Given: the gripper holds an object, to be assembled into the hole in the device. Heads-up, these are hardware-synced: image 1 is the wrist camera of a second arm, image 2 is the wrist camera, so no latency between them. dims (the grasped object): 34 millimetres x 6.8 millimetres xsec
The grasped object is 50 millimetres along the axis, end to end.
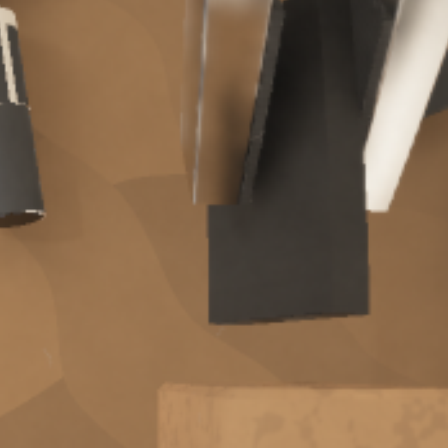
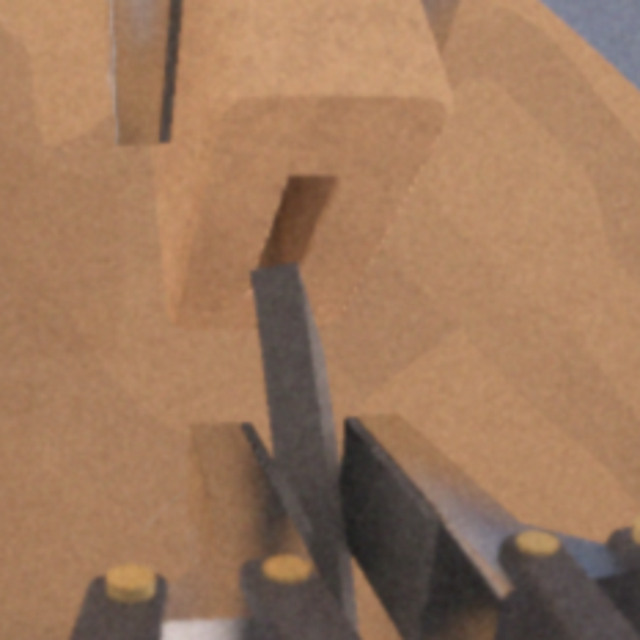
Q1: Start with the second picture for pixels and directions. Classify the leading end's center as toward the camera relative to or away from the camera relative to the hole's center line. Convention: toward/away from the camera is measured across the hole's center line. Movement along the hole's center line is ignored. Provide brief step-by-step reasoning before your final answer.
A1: The second picture: leading end at [290, 314], hole at [289, 240]
The first picture: leading end at [282, 319], hole at [290, 384]
Let g be the gap along the axis, d the offset away from the second picture's camera, and s the offset to the right in the second picture
s ≈ -1.6 mm
In the second picture it looks 11.2 mm out along the axis: 0.88 g + 0.48 d = 11.2
In the first picture it looks 10.1 mm out along the axis: 1.0 g + 0.01 d - 0.01 s = 10.1
Solving: g = 10.0 mm, d = 4.9 mm
=> Away

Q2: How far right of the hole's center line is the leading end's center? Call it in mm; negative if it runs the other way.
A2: -1.6

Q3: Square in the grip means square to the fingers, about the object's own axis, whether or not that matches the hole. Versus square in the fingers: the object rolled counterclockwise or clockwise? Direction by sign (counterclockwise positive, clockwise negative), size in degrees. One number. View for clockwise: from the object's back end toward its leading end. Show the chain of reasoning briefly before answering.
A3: Across its leading end, its midline runs from [269, 318] to [312, 310]
Square in the fingers, that would run from [269, 314] to [311, 313]
So it's rolled about 20° counterclockwise
=> 20

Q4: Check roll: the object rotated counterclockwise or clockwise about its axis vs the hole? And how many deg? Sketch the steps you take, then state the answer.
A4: Across its leading end, its midline runs from [269, 318] to [312, 310]
Matched to the hole, that would run from [269, 314] to [311, 313]
So it's rolled about 20° counterclockwise
=> Counterclockwise, 20 degrees

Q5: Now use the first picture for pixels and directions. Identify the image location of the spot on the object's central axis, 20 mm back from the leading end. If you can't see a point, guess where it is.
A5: [280, 193]

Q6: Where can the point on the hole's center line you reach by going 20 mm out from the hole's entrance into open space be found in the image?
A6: [288, 252]

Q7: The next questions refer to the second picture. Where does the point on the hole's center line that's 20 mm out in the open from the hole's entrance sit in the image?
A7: [308, 360]

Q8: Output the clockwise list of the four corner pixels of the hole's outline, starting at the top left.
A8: [289, 177], [338, 177], [289, 291], [248, 292]

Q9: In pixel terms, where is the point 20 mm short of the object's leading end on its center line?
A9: [307, 438]

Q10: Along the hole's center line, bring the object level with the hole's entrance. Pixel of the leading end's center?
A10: [281, 256]

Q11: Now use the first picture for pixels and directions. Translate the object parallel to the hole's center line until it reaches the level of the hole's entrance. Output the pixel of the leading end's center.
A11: [282, 384]
